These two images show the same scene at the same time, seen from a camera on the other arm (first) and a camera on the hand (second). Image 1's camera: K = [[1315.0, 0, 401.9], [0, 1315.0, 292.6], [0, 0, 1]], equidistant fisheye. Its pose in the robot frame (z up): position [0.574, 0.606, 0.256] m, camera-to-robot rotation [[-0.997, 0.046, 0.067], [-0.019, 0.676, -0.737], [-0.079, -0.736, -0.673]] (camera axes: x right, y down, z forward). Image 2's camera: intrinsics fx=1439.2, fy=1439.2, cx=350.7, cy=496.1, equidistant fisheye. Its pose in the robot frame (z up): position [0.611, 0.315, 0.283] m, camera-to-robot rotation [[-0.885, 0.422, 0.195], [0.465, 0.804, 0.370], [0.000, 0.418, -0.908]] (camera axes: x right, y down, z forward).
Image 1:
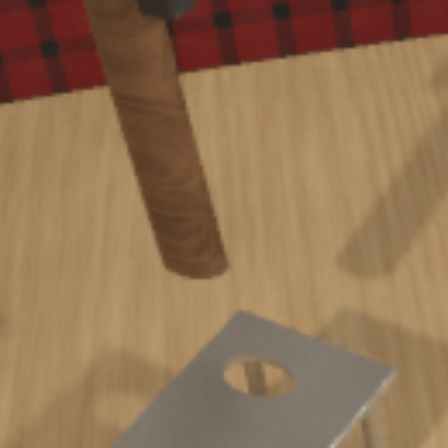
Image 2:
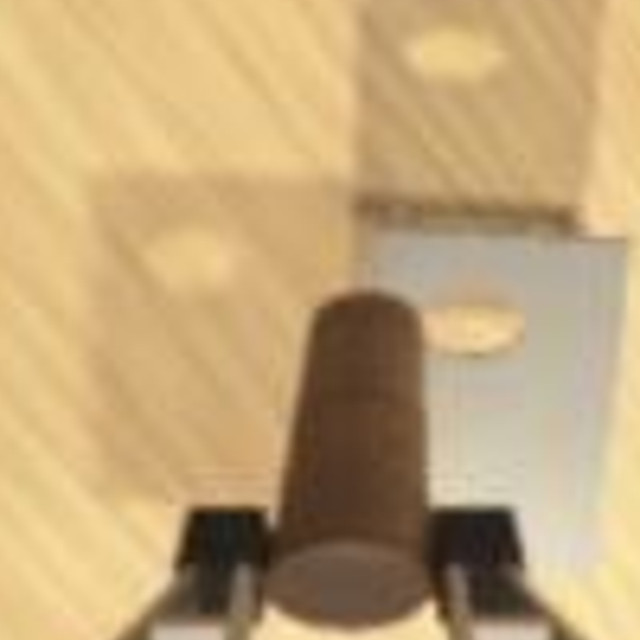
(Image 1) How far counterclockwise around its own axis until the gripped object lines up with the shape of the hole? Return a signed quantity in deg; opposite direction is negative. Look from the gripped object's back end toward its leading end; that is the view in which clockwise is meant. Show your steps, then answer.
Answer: Across its leading end, its midline runs from [181, 276] to [207, 247]
Matched to the hole, that would run from [180, 276] to [208, 248]
So it's rolled about 2° counterclockwise
Answer: -2
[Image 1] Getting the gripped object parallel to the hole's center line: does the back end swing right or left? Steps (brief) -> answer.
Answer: Leading end at [194, 261]
50 mm back along its center line: [143, 84]
If it were straight, that would be at [152, 82]
The difference has a component of 9.1 px left
At about 4.75 px/mm, that's 9.1 / 4.75 = 1.9 mm
Its back end leans asin(1.9 / 50) = 2° that way, so its leading end points right
Answer: right
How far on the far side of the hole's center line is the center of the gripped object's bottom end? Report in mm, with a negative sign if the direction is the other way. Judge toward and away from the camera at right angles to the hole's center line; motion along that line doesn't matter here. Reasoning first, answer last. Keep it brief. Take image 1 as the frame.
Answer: Image 1: leading end at [194, 261], hole at [258, 375]
Image 2: leading end at [366, 322], hole at [471, 325]
Let g be the gap along the axis, d the offset away from image 1's camera, and s the offset to the right in image 1
s ≈ -8.5 mm
In image 1 it looks 29.0 mm out along the axis: 0.71 g + 0.7 d + 0.01 s = 29.0
In image 2 it looks -4.5 mm out along the axis: 0.32 g - 0.84 d - 0.45 s = -4.5
Solving: g = 22.7 mm, d = 18.5 mm
Answer: +18.5
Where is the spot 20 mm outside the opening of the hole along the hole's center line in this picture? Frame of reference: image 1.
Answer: [244, 313]
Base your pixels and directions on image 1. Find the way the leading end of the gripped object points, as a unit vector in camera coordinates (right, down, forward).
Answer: [0.12, 0.73, 0.67]
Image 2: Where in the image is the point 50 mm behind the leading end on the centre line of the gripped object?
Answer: [357, 448]
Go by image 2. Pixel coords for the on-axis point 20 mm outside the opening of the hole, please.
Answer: [480, 362]
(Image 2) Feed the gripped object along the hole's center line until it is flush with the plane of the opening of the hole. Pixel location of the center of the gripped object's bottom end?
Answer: [365, 283]
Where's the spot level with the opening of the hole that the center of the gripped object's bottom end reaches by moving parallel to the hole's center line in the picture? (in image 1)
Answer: [211, 331]
